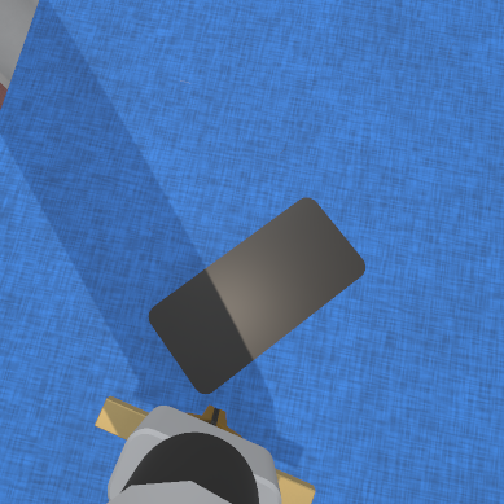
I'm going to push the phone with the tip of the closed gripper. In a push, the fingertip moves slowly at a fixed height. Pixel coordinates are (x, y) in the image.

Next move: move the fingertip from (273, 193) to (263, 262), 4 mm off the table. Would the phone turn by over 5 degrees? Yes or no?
Yes
